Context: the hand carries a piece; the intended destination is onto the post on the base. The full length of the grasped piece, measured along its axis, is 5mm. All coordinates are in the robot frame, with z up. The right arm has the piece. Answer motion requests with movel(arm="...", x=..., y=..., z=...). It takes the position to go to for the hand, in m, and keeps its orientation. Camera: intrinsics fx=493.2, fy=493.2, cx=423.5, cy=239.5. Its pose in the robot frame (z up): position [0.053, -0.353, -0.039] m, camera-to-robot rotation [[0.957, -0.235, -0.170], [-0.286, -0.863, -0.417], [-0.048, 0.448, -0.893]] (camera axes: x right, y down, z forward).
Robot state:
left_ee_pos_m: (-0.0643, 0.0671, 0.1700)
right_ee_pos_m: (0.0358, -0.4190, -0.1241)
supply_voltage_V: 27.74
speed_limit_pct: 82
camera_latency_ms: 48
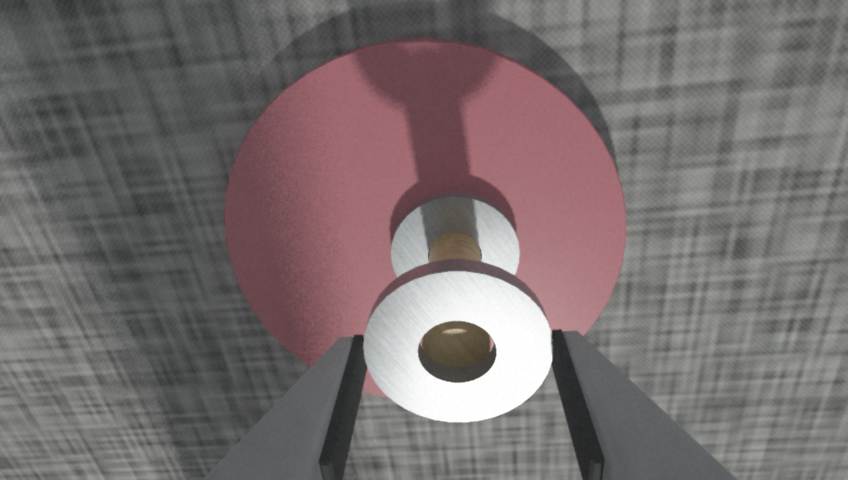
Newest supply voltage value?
27.74 V

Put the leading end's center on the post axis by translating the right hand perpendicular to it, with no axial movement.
movel(arm="right", x=0.0343, y=-0.4242, z=-0.1241)

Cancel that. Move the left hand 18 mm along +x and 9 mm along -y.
movel(arm="left", x=-0.0463, y=0.0581, z=0.1700)
